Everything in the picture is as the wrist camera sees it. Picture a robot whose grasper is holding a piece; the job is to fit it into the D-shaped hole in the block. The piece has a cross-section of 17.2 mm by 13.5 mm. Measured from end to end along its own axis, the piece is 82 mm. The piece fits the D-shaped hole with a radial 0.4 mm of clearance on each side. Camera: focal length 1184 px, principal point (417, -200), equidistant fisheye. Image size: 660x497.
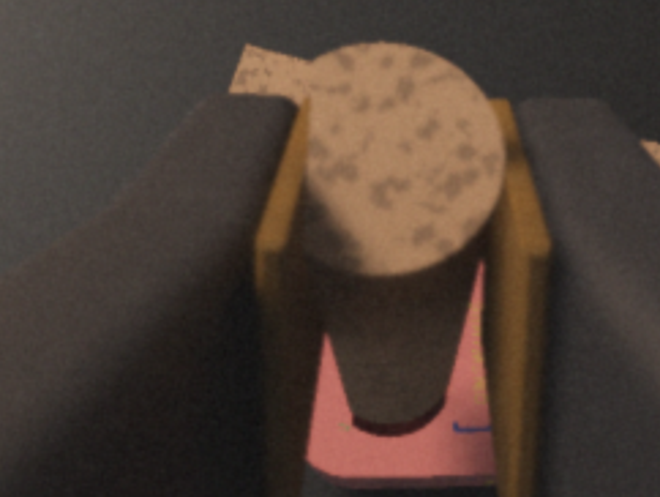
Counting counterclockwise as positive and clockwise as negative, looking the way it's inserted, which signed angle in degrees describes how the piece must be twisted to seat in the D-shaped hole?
2°
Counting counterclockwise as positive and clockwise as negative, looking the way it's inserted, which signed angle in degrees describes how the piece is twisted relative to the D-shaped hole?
-2°
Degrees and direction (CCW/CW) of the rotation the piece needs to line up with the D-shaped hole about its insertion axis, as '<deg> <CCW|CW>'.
2 CCW
